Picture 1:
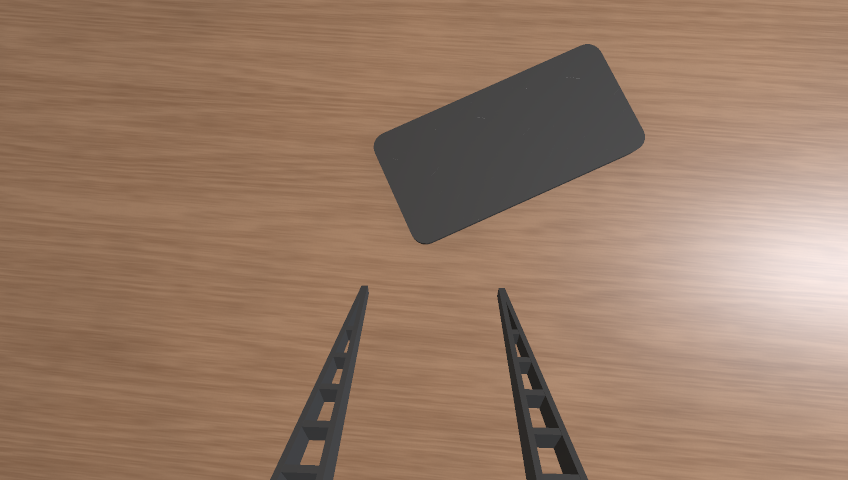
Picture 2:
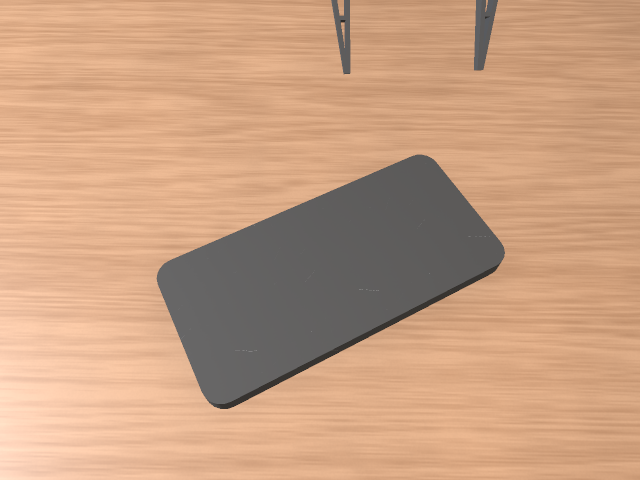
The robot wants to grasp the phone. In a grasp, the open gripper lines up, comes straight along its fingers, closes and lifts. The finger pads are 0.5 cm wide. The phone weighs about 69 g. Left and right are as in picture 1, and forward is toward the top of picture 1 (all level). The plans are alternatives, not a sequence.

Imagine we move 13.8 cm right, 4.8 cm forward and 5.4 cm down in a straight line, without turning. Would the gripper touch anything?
Yes

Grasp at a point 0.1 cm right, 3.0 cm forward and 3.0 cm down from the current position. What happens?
It slips out as the fingers close.
